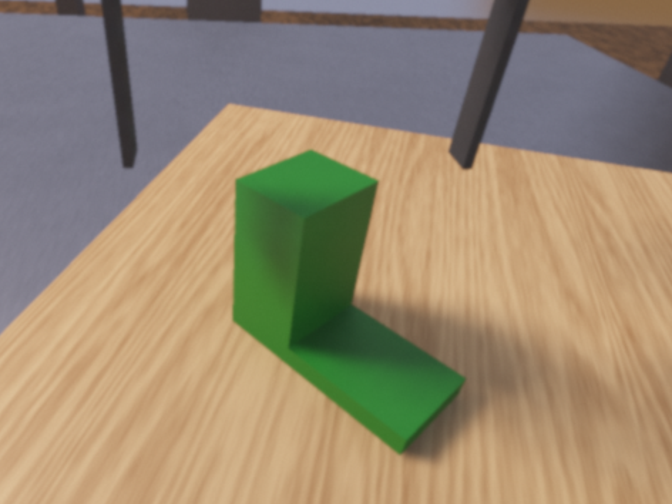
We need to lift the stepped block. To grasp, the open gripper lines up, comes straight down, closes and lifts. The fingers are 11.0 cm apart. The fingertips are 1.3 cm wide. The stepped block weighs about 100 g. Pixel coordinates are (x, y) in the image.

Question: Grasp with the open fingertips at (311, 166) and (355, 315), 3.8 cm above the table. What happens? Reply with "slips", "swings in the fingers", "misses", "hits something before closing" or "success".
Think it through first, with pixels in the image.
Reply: Way in: clear.
The fingers overlap it by 3.1 cm from their tips.
They meet a corner or a slope.
That's too steep for friction to hold.
Answer: slips
